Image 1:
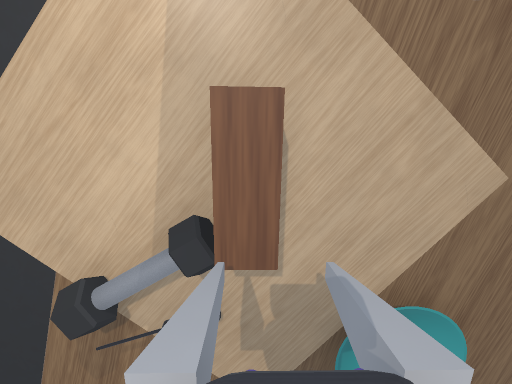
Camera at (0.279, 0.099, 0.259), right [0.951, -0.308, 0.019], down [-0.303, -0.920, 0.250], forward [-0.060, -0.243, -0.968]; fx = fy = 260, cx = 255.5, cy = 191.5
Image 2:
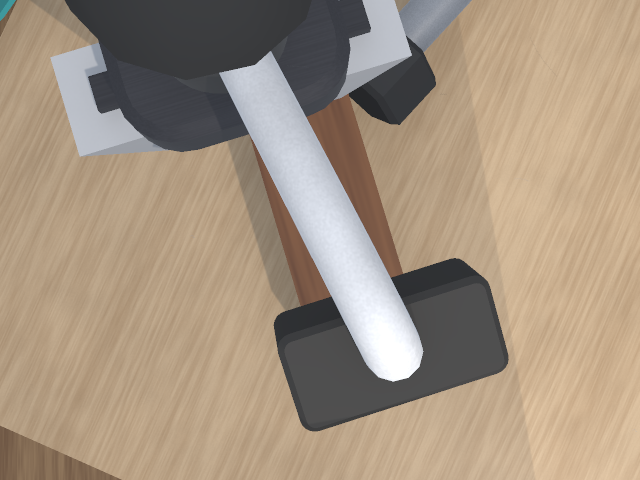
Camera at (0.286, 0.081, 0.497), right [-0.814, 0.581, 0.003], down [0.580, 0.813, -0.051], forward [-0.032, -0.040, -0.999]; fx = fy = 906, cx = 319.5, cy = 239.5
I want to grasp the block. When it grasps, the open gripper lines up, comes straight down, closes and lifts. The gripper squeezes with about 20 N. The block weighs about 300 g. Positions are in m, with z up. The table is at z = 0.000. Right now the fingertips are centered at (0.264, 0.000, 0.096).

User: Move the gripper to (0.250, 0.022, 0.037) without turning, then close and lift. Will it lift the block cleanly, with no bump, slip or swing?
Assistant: Yes
